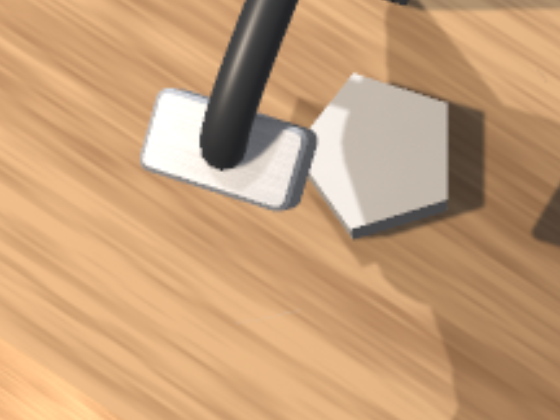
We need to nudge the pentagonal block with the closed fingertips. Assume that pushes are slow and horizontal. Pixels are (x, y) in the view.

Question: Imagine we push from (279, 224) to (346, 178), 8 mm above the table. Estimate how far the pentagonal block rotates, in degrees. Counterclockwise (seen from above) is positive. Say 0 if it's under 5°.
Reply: 0
